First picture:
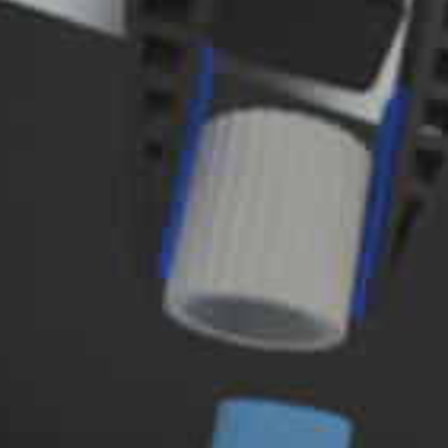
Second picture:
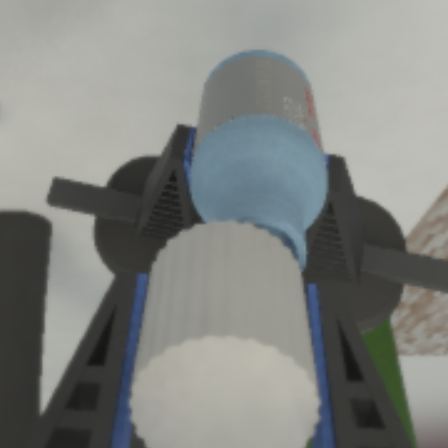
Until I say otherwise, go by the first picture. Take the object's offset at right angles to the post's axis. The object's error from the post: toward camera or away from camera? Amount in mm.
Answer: Away from camera, 2.5 mm.
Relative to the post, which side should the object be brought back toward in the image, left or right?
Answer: Right
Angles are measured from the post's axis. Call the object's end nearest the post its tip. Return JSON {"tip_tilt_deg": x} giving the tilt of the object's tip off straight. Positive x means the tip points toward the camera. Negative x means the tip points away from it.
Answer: {"tip_tilt_deg": 2}
